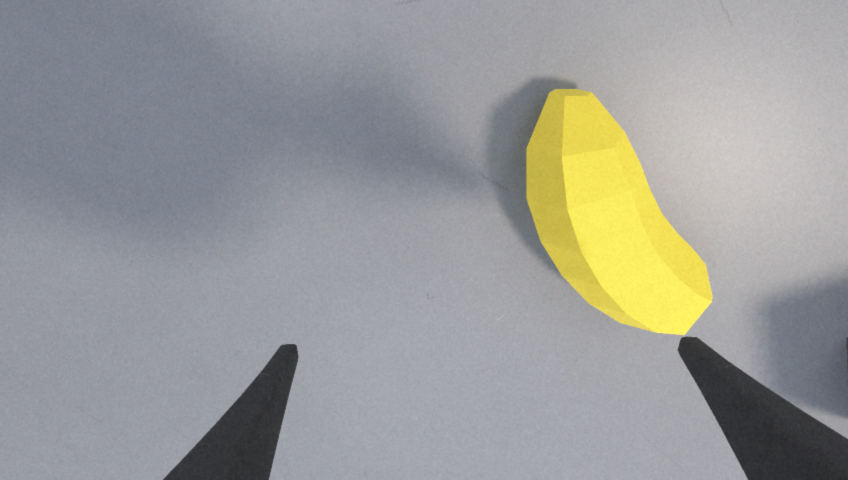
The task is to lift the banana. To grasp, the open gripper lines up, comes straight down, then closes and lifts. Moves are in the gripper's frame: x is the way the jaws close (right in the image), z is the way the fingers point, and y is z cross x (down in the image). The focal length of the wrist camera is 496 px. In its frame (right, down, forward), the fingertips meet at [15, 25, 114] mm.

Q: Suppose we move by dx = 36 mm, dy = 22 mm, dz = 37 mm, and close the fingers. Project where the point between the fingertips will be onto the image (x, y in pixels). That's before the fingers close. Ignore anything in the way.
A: [584, 324]

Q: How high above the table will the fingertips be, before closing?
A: 20 mm

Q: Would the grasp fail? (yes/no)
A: yes

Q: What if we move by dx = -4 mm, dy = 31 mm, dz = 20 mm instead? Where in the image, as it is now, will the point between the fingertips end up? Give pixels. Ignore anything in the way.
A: [462, 387]

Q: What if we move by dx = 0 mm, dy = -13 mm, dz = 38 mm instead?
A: [473, 225]
